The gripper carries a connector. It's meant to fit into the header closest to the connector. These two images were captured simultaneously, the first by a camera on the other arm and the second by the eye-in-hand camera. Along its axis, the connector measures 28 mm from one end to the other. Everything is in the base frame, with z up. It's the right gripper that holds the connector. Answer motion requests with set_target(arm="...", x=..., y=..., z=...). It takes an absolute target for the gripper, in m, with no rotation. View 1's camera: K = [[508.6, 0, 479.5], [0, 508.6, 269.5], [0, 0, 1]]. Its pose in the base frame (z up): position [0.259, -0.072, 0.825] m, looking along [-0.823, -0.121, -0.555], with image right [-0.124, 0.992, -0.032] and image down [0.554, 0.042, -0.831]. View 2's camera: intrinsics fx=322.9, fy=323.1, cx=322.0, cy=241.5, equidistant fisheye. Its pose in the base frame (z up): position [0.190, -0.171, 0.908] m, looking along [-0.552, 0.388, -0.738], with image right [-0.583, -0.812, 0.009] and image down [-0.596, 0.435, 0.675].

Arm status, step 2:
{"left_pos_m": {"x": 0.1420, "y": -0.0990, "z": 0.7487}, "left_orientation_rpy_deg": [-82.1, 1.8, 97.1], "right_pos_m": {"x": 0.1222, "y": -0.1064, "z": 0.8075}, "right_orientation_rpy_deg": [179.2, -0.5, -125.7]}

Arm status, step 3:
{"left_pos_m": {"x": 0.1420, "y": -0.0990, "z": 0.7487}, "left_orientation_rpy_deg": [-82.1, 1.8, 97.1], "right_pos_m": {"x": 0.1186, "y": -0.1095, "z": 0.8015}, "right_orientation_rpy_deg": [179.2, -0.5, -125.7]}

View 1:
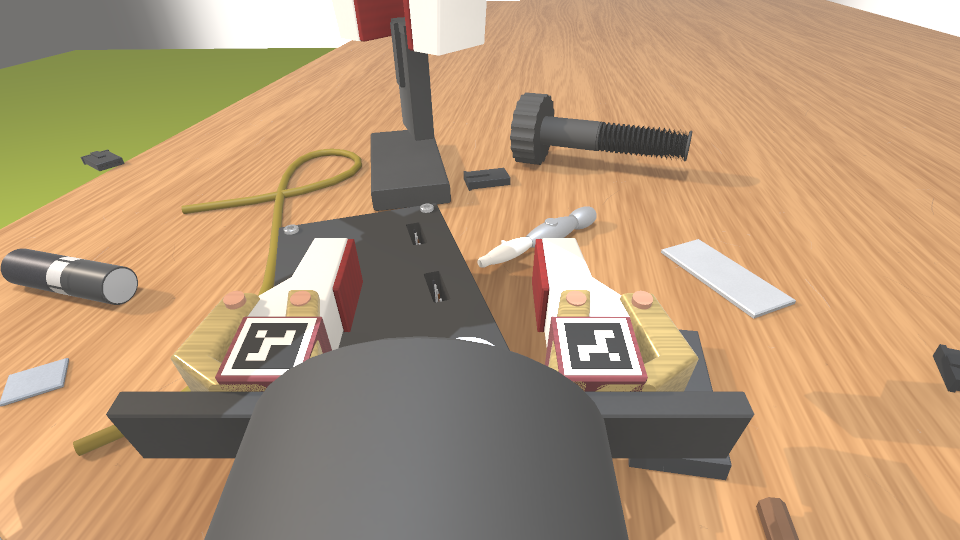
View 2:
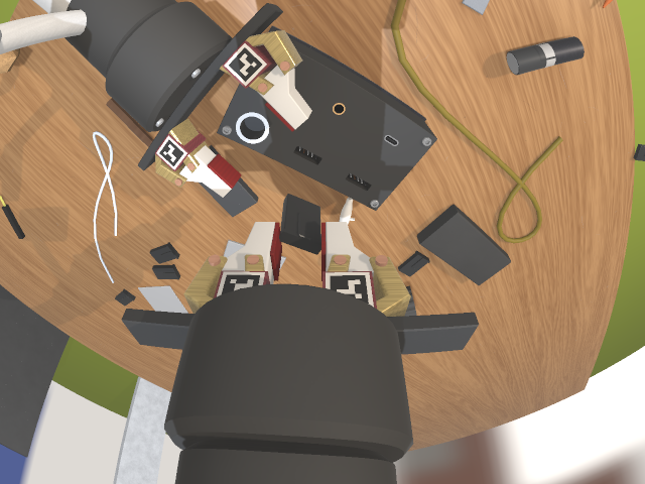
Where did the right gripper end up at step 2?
{"x": 0.1222, "y": -0.1064, "z": 0.8075}
